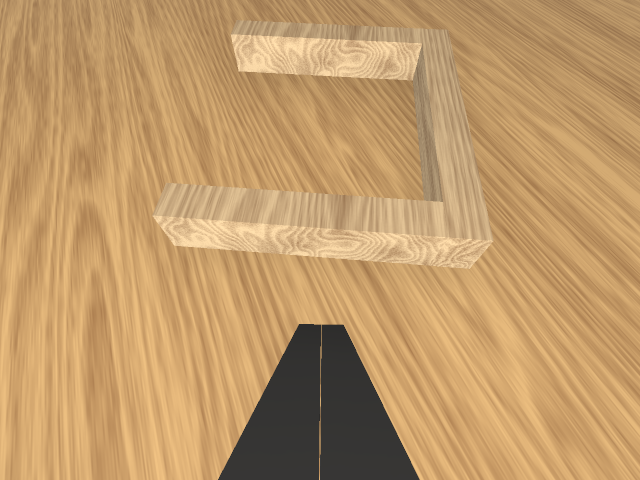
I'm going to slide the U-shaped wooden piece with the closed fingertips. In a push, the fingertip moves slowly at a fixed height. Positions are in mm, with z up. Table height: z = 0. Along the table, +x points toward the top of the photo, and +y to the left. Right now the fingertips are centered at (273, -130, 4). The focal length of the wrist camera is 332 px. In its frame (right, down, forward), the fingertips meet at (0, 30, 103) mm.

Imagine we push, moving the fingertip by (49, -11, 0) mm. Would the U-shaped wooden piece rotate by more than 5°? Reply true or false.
false

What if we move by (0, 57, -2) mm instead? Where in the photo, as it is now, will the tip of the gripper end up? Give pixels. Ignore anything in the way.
(142, 339)

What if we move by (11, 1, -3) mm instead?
(317, 307)
